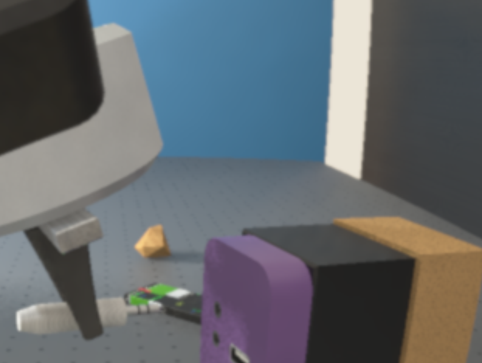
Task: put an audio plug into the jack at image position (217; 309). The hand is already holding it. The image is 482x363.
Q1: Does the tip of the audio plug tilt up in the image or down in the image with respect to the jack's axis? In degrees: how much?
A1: 2° down
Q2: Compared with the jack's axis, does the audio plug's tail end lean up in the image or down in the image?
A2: up
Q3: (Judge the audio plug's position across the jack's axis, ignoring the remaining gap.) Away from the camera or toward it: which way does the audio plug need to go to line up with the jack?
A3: toward
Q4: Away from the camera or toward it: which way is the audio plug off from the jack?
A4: away
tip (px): (158, 308)
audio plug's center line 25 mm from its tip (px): (92, 314)
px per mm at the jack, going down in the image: 2.7
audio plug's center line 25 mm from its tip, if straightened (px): (91, 316)
